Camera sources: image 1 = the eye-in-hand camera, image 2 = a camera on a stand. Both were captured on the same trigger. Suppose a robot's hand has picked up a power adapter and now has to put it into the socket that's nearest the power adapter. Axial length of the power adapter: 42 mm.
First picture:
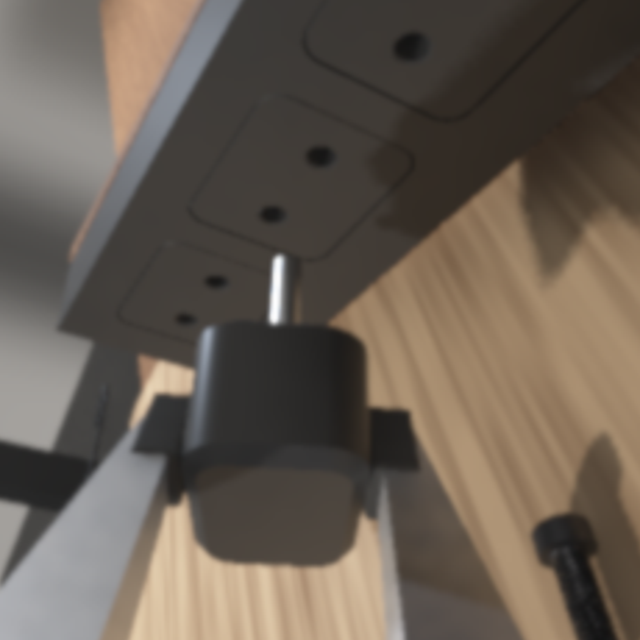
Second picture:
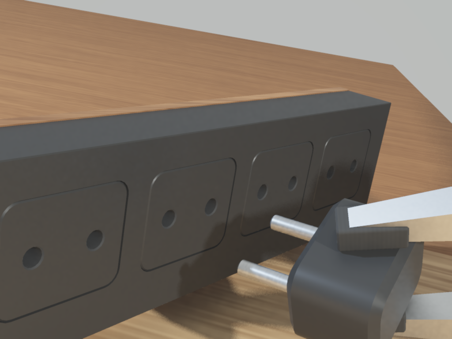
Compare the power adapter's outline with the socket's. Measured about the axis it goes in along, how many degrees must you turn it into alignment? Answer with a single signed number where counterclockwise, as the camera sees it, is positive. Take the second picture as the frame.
-27 degrees

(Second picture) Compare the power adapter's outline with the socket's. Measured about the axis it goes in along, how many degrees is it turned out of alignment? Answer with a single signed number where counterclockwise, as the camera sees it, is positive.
+27 degrees

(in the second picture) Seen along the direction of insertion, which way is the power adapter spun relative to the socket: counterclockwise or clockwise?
It's spun counterclockwise.

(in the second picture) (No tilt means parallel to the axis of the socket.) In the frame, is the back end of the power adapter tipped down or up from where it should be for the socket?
up

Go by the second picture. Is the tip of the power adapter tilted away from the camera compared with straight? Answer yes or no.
no

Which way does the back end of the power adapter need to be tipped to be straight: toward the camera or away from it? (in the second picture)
The back end needs to be tipped toward the camera.
